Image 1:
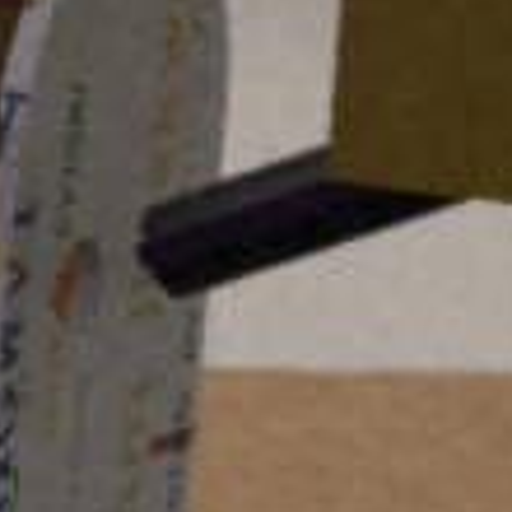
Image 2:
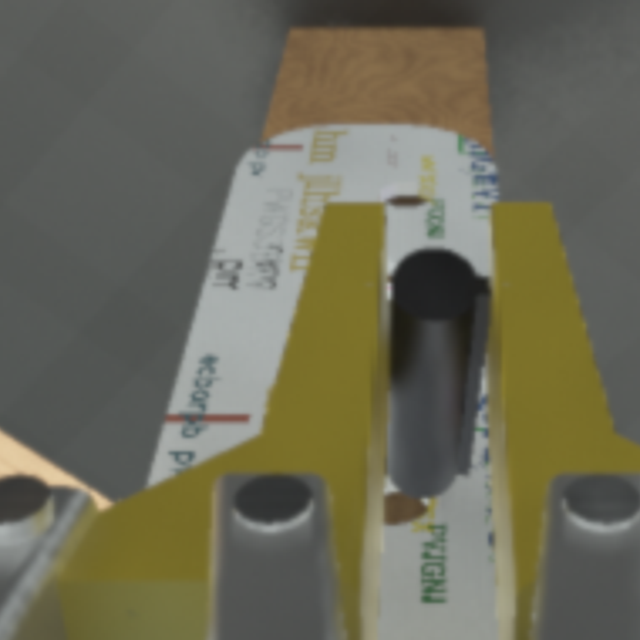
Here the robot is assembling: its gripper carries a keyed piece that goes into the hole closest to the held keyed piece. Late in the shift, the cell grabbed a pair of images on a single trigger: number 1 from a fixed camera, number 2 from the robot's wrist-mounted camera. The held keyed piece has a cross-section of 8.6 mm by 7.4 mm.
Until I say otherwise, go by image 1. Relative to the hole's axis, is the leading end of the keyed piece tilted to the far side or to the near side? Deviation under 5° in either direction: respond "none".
Far side
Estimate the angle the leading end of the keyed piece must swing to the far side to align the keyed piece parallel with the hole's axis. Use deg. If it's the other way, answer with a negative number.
-7
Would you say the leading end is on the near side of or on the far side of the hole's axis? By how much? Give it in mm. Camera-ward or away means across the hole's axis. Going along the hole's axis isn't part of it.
Near side, 4 mm
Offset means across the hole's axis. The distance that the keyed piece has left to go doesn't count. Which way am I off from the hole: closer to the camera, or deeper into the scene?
Closer to the camera.
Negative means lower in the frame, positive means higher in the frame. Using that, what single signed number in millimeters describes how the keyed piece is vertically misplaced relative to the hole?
+4 mm
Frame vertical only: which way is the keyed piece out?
Toward the top
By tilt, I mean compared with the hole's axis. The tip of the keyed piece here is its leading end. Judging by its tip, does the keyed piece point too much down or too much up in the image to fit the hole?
down
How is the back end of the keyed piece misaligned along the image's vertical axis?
Tilted up
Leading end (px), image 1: (166, 252)
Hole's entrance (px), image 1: (81, 287)
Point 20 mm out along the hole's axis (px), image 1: (329, 325)
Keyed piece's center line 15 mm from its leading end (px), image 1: (343, 190)
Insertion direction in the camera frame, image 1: [-0.95, -0.10, 0.31]
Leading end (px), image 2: (422, 466)
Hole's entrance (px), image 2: (393, 499)
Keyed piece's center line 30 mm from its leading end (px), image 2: (433, 309)
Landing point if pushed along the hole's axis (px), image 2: (422, 524)
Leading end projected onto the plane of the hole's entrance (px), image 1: (69, 237)
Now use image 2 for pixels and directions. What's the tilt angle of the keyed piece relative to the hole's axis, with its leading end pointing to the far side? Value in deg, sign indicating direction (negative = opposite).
+25
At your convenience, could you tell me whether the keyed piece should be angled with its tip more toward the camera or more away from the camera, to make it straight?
Toward
